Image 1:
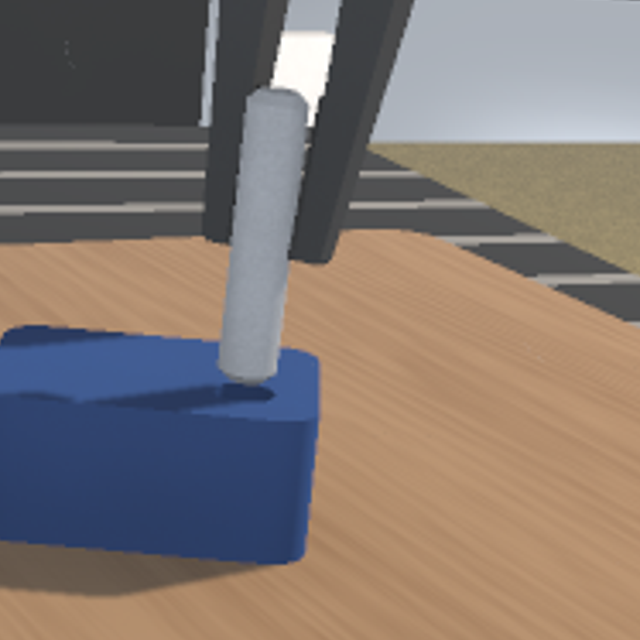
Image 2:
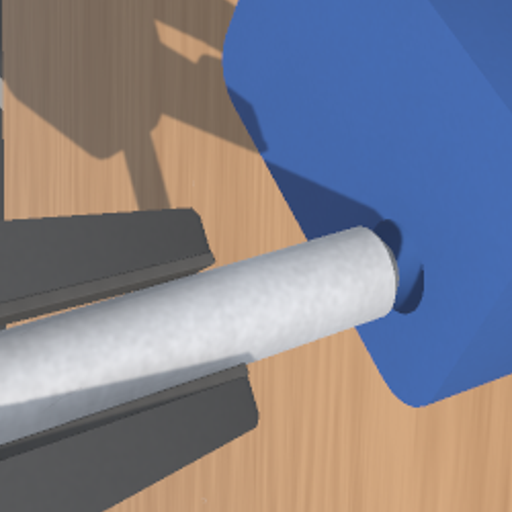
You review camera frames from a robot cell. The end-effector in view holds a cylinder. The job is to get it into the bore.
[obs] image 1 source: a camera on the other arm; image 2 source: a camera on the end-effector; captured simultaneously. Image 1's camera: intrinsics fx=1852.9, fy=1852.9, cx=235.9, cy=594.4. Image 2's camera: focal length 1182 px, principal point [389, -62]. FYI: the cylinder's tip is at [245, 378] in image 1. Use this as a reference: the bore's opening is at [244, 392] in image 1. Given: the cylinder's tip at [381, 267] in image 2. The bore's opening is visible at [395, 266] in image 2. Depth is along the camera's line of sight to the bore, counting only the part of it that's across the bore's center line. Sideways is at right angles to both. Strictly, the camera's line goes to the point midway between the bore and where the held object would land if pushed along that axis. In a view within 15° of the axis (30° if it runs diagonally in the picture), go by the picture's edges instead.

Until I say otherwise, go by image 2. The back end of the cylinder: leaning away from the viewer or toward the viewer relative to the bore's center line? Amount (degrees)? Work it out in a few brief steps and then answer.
Tip at [381, 267]
30 mm back along its center line: [126, 349]
If it were straight, that would be at [123, 339]
The difference has a component of 0.5 px toward the viewer
At about 3.79 px/mm, that's 0.5 / 3.79 = 0.1 mm
Its back end leans asin(0.1 / 30) = 0° that way
=> 0°
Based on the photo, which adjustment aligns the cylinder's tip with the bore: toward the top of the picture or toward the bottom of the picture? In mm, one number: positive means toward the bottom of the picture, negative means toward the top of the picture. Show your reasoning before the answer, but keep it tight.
Tip at [381, 267], bore at [395, 266]
Gap along the axis ≈ 2.3 mm
Pushed straight in, it lands at [398, 262]
Its miss has a component of 2.7 px toward the top of the picture
Scale that way ≈ 9.32 px/mm
Offset = 2.7 / 9.32 = 0.3 mm
=> 0.3
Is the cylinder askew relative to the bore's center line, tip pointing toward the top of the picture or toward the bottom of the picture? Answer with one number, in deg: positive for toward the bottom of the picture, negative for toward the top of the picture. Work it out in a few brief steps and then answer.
Tip at [381, 267]
30 mm back along its center line: [126, 349]
If it were straight, that would be at [123, 339]
The difference has a component of 9.9 px toward the bottom of the picture
At about 10.94 px/mm, that's 9.9 / 10.94 = 0.9 mm
Its back end leans asin(0.9 / 30) = 2° that way, so its tip points toward the top of the picture
=> -2
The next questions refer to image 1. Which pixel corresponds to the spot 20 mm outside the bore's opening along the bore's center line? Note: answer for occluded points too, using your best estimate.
[254, 275]
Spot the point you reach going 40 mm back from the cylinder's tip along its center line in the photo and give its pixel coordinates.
[274, 138]
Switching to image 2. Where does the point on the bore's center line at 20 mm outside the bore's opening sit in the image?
[236, 311]
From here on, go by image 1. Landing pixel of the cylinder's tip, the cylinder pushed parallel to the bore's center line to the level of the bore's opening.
[244, 391]
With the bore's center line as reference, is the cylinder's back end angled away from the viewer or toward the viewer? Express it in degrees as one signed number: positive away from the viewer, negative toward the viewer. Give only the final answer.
-1
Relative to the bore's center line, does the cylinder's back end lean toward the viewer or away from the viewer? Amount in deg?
toward, 1°
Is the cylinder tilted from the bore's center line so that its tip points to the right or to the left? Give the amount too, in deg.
left, 2°
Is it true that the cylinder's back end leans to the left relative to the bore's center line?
no
